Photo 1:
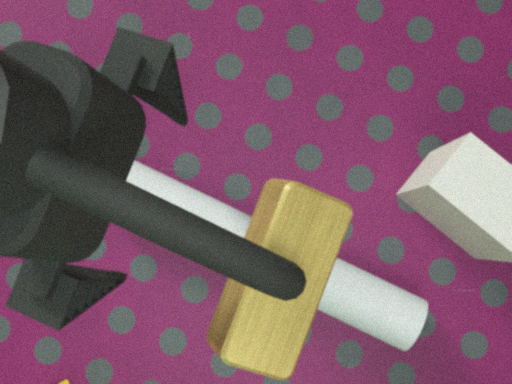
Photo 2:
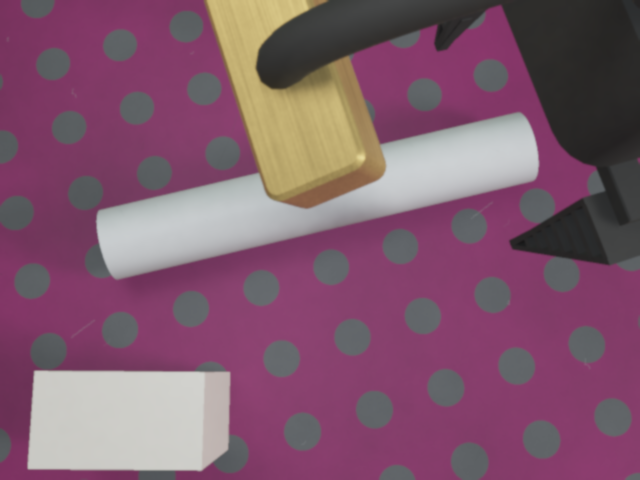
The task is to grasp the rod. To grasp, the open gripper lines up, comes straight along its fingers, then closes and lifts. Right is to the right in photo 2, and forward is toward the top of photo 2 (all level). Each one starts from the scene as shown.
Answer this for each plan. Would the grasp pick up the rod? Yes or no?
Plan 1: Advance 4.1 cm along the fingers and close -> Yes
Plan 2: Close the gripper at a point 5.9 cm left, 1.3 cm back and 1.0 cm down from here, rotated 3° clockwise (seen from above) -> No
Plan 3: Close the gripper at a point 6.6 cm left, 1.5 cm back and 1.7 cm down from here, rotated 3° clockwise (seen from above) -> No
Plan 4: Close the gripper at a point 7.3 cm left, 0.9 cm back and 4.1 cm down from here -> Yes
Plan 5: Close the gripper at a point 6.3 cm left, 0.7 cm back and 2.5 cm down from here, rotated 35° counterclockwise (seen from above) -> No
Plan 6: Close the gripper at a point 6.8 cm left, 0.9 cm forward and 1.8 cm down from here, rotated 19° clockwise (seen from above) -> No
